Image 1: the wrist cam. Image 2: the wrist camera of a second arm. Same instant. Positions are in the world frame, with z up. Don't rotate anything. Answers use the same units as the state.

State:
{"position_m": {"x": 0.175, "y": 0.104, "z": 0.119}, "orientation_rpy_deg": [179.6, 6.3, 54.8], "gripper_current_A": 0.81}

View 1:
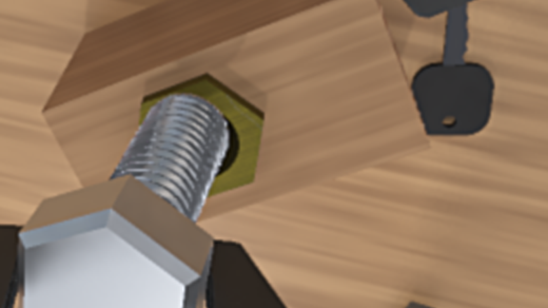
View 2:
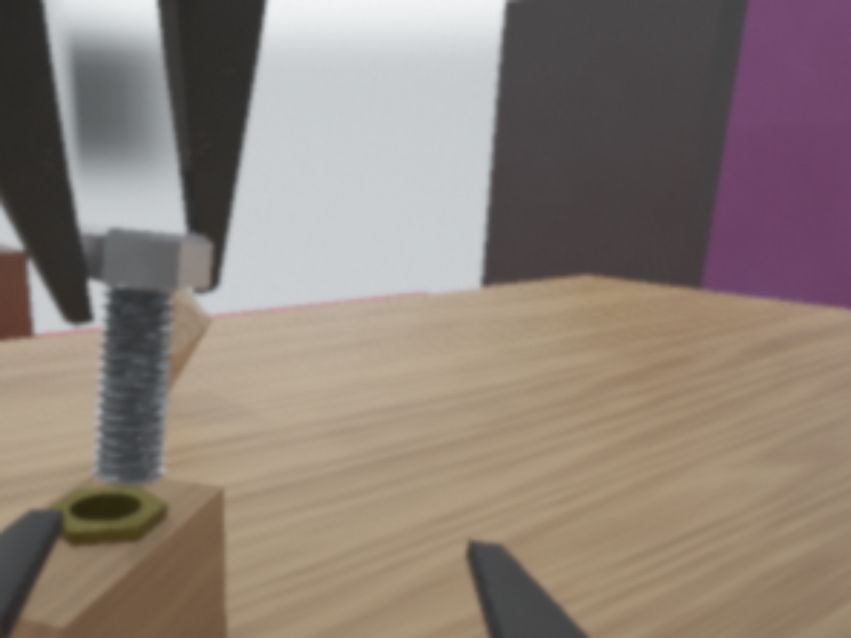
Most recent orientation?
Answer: [179.6, 6.3, 54.8]
